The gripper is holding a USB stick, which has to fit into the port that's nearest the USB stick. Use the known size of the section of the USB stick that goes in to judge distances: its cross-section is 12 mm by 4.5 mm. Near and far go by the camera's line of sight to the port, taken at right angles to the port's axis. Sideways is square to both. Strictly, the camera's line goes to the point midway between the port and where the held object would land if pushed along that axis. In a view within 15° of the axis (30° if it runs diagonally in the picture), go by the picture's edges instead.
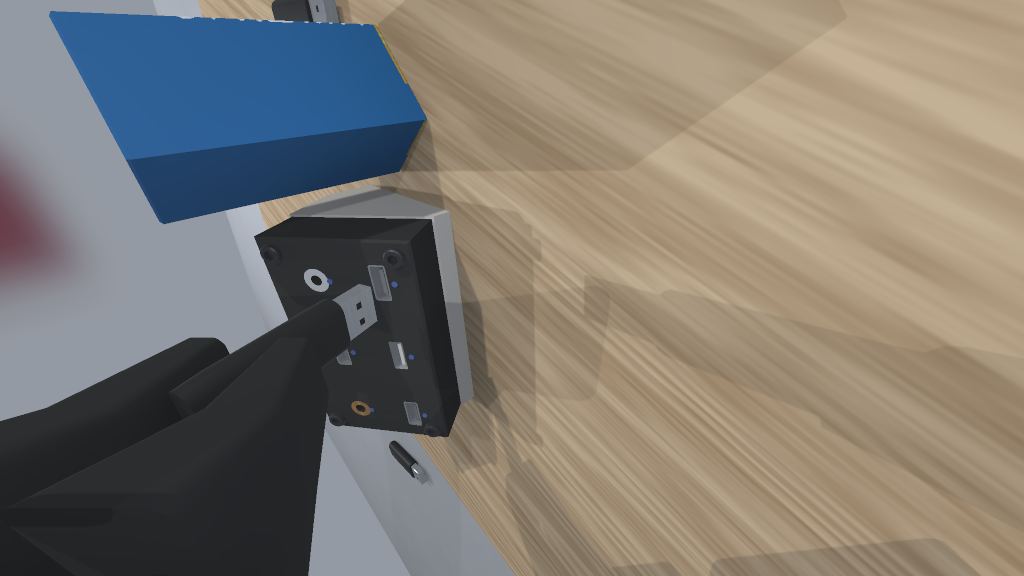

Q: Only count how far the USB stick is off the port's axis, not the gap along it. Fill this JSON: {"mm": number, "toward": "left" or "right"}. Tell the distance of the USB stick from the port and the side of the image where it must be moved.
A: {"mm": 1.4, "toward": "left"}
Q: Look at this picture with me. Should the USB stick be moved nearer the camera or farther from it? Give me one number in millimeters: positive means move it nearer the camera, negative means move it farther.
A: -1.7 mm
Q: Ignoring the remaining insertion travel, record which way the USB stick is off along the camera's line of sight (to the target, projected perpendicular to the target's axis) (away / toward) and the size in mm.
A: Toward, 1.7 mm
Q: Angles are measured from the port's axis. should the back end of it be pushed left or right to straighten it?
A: right
